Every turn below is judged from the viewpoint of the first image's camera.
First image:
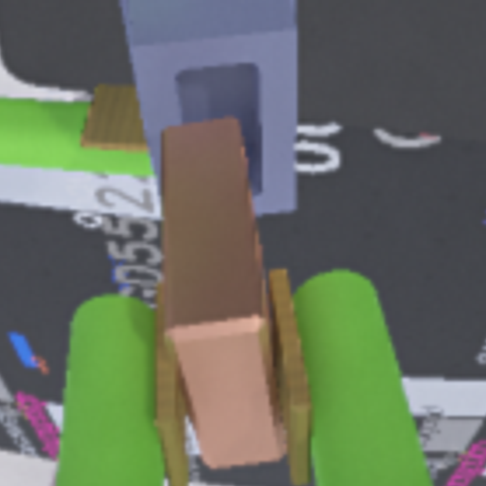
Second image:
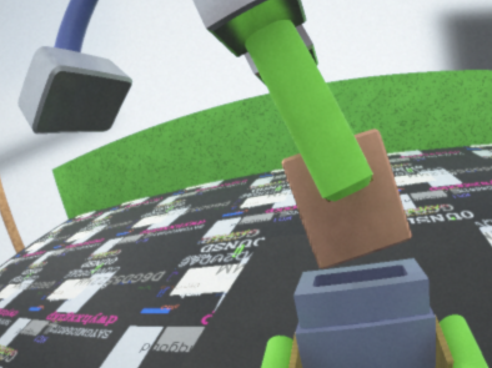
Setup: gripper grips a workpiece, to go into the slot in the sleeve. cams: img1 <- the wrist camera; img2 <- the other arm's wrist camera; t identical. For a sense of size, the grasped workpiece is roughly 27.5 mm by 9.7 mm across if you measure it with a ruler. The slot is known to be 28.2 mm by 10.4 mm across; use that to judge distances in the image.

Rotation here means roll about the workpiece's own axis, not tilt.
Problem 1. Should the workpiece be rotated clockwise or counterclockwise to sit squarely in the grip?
clockwise
